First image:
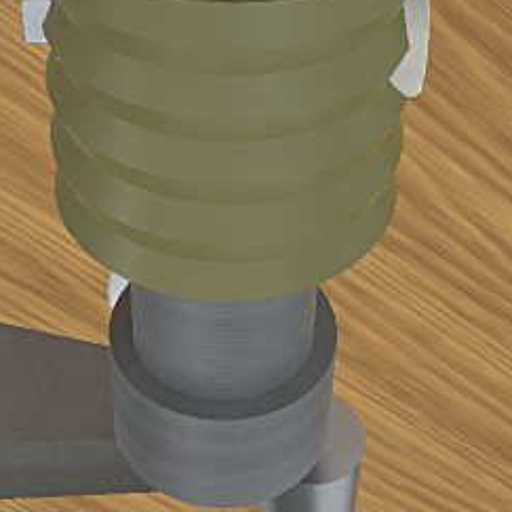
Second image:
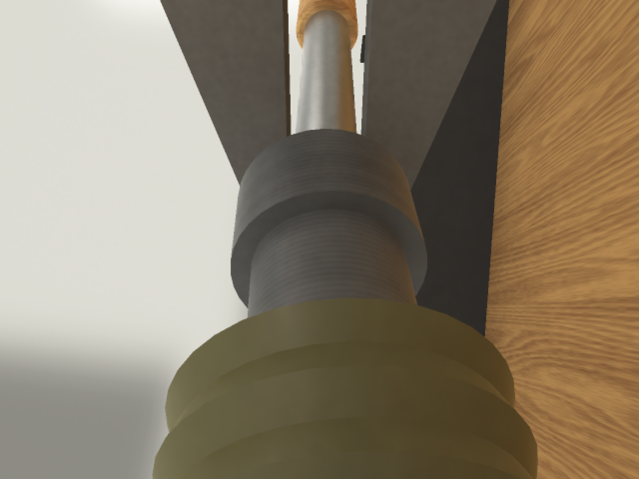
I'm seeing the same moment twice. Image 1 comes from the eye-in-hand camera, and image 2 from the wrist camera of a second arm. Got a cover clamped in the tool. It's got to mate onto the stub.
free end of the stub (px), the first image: (311,436)
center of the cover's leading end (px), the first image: (221,415)
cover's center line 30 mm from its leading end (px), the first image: (227,95)
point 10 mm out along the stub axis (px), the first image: (320,351)
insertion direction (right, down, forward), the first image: [-0.03, 0.80, 0.60]
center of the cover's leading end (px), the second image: (323,203)
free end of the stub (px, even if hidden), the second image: (325,242)
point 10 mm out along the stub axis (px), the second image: (324,312)
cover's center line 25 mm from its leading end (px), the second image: (342,440)
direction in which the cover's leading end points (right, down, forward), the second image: [-0.03, -0.64, 0.77]
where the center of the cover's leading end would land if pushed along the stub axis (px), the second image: (324,188)
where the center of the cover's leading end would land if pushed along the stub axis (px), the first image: (220,435)
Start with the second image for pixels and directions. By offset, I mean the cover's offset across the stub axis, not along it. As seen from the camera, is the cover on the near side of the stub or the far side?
near
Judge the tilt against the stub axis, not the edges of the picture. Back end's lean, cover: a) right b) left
a
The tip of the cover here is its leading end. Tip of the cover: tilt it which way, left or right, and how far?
3° to the right
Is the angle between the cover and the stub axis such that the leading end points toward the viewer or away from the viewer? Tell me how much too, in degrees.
away, 1°
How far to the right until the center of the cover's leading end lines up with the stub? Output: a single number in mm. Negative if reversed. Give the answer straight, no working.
0.2
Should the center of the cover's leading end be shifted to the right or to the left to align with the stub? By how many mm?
right, 0.2 mm
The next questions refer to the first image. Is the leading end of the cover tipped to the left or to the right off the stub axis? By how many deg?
right, 1°
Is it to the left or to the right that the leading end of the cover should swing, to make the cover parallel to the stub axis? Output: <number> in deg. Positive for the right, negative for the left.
-1
